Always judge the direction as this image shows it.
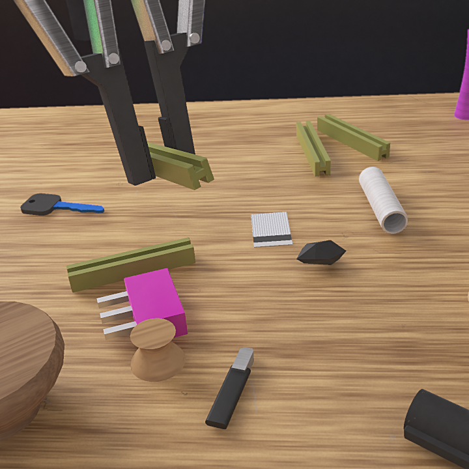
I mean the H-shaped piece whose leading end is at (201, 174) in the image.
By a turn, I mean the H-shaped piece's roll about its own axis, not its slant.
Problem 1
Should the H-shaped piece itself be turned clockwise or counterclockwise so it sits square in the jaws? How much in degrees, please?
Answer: clockwise, 8°
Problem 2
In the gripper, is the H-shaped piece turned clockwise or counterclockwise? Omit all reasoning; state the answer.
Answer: counterclockwise
